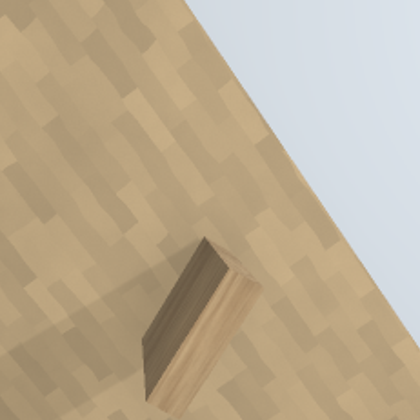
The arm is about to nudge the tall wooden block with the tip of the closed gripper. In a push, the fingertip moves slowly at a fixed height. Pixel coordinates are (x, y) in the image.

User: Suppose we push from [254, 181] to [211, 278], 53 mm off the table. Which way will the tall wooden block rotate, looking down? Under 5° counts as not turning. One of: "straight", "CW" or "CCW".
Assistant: straight
